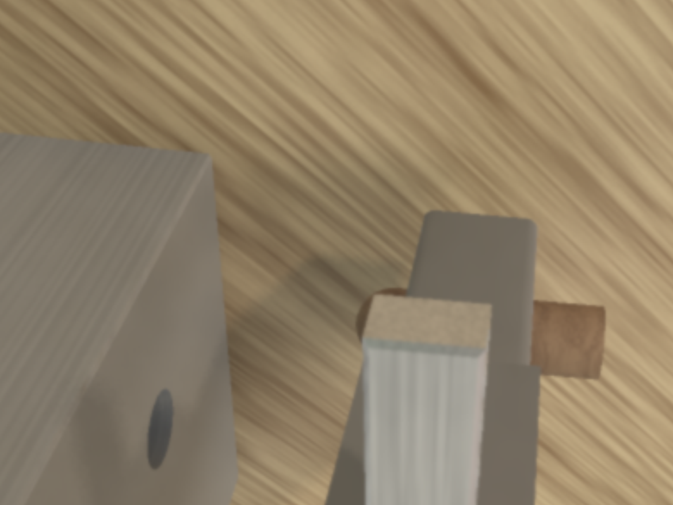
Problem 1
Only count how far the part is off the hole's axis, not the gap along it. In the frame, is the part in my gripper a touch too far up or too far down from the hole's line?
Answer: up

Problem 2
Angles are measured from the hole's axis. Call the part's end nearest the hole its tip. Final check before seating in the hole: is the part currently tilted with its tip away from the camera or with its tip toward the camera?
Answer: It is tilted with its tip 2.8° away from the camera.

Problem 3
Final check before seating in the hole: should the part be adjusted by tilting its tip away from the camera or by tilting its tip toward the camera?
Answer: It should be adjusted by tilting its tip 2.8° toward the camera.

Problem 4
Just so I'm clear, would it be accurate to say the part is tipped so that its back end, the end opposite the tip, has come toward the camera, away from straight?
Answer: Yes
